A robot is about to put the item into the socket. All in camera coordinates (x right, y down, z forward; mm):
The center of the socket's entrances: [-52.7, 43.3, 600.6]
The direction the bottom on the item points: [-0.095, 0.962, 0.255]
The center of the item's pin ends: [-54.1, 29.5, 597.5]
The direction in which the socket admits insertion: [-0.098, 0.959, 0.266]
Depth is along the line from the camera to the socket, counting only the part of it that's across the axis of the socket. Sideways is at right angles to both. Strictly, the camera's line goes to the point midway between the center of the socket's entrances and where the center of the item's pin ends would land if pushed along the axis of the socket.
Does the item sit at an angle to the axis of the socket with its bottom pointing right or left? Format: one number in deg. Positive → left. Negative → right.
-0.1

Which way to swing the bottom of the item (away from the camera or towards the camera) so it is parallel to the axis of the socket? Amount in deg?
away, 0.6 deg

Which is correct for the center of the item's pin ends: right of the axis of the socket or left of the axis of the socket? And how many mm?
left, 2.8 mm

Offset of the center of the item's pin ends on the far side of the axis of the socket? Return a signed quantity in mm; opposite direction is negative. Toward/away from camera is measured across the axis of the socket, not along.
+0.9
